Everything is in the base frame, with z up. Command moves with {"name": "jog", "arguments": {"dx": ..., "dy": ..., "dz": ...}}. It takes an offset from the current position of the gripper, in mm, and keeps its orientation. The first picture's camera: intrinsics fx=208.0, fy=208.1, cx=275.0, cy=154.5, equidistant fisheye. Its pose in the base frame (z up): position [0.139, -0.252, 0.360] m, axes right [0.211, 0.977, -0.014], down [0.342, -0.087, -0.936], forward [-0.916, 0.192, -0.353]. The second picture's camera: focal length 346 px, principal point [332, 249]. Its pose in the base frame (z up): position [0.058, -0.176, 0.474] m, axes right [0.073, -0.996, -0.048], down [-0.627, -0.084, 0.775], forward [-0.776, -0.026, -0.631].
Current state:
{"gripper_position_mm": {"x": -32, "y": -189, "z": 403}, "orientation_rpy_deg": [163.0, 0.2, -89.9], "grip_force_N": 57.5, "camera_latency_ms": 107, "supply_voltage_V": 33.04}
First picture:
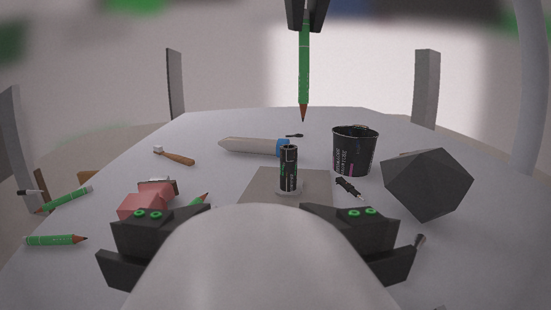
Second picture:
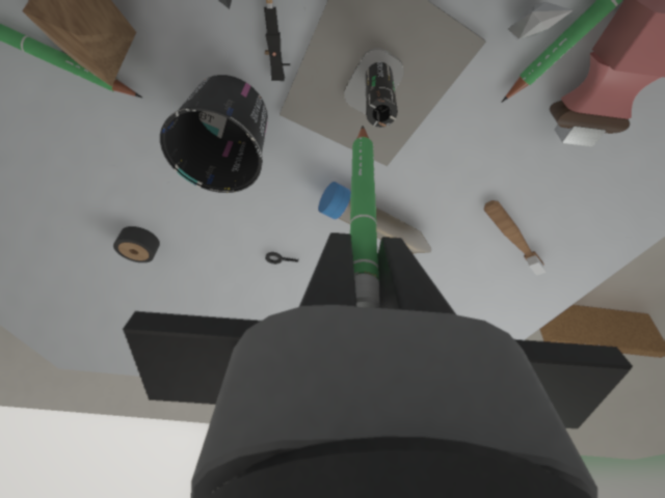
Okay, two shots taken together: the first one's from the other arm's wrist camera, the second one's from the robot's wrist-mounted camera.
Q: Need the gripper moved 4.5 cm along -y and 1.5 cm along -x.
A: {"name": "jog", "arguments": {"dx": -15, "dy": -45, "dz": 0}}
